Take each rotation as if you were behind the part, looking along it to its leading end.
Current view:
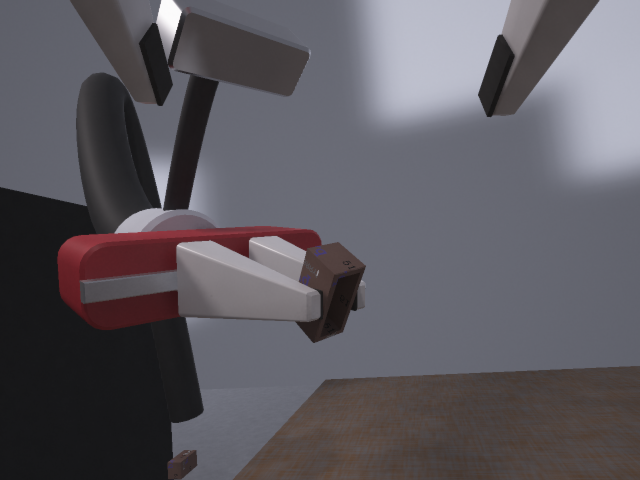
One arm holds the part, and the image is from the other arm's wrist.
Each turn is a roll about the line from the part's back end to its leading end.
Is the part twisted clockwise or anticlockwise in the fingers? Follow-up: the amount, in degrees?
Clockwise, 6°

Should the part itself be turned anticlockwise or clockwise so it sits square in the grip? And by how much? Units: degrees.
Anticlockwise, 6°
